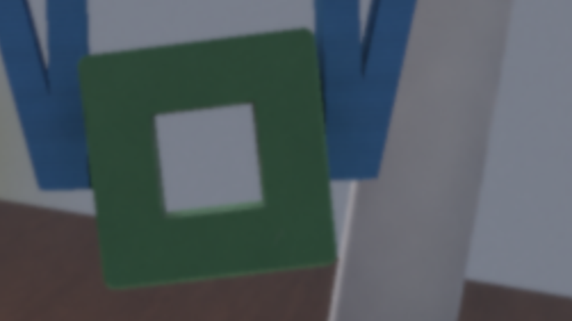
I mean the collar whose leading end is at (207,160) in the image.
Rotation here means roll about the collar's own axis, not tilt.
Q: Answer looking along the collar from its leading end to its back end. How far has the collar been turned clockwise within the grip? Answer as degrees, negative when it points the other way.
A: -4.8
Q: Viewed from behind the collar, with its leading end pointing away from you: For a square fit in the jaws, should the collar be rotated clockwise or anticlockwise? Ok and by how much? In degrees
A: Anticlockwise, 4.8°
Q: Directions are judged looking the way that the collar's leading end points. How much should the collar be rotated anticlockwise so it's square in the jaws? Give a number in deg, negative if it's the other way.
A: 4.8
